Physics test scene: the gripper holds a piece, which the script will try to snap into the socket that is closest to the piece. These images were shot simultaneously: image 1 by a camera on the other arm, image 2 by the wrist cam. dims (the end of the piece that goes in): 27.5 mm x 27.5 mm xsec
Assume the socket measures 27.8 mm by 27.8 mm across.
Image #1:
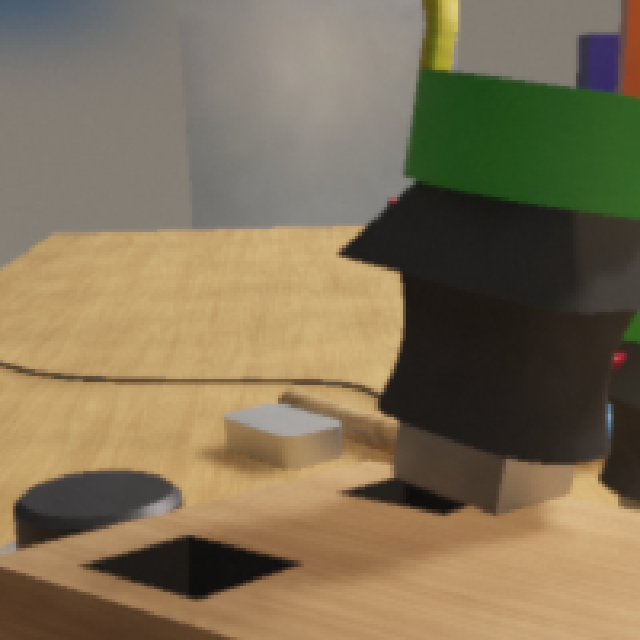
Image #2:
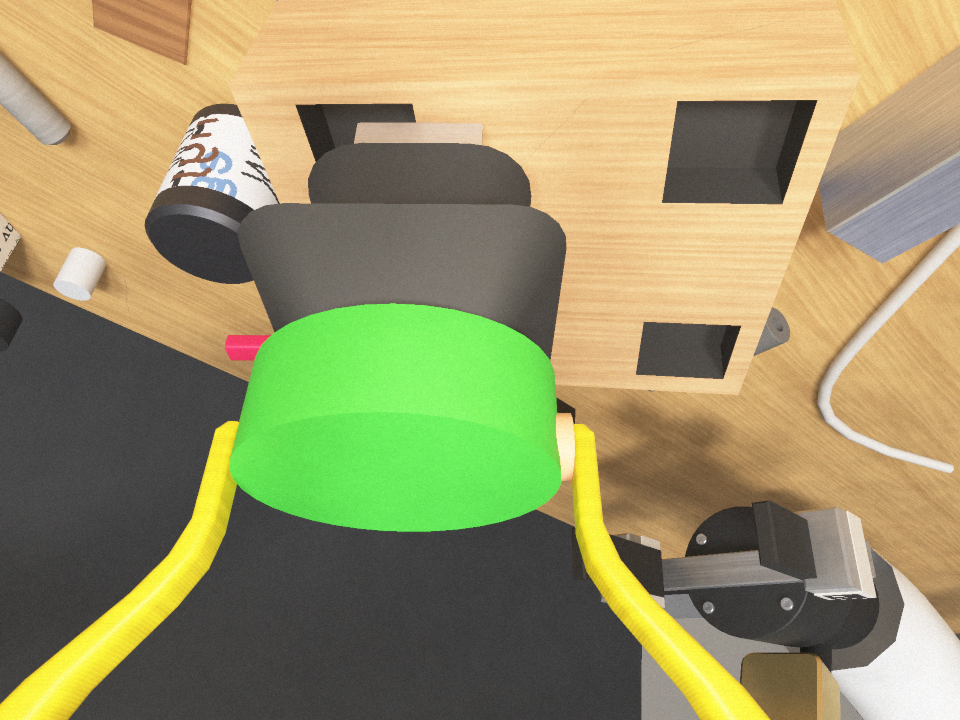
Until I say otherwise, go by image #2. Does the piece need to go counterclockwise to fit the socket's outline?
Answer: Yes
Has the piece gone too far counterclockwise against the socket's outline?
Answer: No
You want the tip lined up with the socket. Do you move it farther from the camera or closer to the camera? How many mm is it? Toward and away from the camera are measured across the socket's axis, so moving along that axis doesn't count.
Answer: Farther, 5.2 mm
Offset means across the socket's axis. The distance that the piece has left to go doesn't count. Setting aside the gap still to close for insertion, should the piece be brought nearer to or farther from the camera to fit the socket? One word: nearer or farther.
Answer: farther
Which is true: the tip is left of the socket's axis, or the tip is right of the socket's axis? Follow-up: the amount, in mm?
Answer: Right, 14.0 mm
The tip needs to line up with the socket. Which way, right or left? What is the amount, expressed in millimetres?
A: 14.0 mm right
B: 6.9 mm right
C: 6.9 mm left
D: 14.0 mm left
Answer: D
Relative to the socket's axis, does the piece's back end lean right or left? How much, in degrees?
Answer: Right, 6 deg
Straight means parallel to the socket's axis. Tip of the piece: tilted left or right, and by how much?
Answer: Left by 6°
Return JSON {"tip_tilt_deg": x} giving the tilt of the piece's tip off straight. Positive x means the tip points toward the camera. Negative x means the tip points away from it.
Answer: {"tip_tilt_deg": -3}
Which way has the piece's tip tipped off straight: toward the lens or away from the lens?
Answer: Away from the lens, by 3°.
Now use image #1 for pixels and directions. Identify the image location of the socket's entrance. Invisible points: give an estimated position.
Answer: (423, 493)
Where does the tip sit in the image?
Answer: (480, 486)
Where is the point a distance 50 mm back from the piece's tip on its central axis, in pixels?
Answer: (523, 250)
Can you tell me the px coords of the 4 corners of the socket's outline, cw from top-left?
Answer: (335, 493), (405, 473), (509, 493), (443, 515)
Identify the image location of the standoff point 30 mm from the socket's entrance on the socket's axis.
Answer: (431, 357)
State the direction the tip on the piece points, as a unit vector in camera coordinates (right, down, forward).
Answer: [-0.14, 0.93, 0.34]
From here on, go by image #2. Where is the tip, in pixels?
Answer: (424, 170)
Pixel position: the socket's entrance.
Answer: (367, 154)
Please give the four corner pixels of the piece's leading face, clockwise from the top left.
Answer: (361, 122), (479, 122), (479, 212), (376, 211)
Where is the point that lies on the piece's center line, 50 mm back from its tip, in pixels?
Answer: (409, 336)
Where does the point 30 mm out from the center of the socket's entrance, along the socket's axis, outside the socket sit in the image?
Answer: (335, 242)
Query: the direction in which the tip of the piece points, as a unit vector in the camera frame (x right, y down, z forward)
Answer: [0.01, -0.81, 0.58]
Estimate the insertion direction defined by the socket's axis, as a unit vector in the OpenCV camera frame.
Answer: [0.13, -0.81, 0.57]
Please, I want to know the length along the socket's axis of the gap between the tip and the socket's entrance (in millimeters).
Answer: 4.2 mm
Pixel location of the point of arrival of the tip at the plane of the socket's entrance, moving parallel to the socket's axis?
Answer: (427, 158)
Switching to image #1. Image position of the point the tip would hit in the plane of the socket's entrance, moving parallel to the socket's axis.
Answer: (479, 505)
